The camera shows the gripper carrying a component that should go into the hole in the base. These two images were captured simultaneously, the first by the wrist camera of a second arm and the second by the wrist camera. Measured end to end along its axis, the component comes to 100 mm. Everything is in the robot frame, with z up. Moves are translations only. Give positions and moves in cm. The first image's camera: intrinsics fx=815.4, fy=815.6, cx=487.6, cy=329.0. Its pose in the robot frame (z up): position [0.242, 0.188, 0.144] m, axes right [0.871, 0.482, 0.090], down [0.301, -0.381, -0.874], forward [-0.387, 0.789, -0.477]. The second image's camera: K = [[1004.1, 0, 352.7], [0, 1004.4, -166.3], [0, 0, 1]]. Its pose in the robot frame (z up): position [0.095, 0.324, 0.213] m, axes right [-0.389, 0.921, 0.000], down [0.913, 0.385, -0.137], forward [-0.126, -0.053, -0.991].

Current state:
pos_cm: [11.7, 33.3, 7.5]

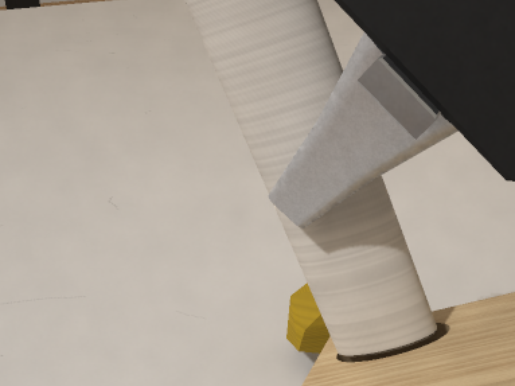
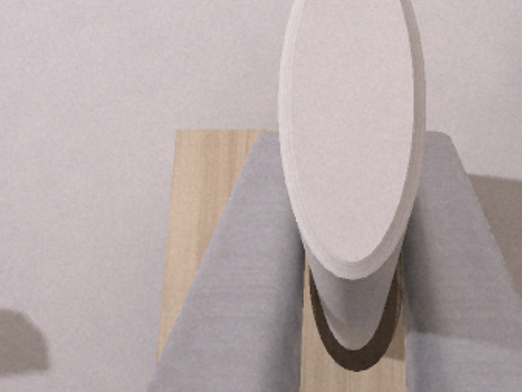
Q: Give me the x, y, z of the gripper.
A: [11.7, 33.3, 7.5]
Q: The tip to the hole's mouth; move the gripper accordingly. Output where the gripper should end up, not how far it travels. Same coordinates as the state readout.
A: [11.8, 33.4, 7.5]
